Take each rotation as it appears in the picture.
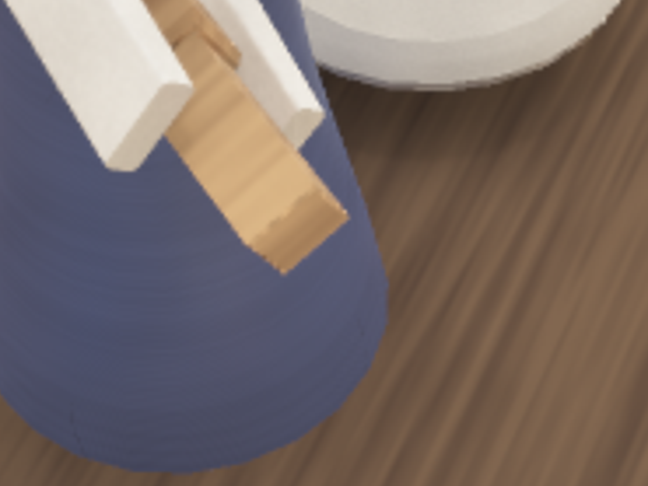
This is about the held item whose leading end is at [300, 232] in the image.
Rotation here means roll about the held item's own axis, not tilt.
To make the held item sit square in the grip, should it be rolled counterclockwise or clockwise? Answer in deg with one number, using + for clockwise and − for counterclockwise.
-23
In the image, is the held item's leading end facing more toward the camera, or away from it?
toward
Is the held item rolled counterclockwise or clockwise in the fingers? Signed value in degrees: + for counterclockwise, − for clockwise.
-23
